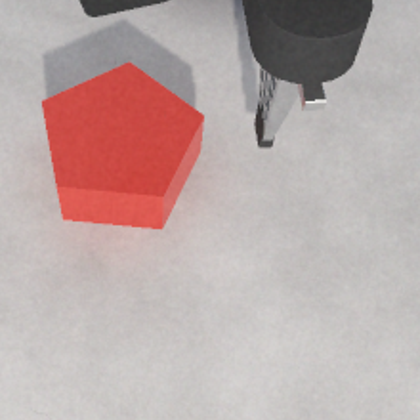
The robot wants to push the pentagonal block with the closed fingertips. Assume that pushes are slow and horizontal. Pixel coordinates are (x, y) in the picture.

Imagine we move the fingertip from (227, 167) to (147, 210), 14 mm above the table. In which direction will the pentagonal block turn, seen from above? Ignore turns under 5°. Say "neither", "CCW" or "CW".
CW
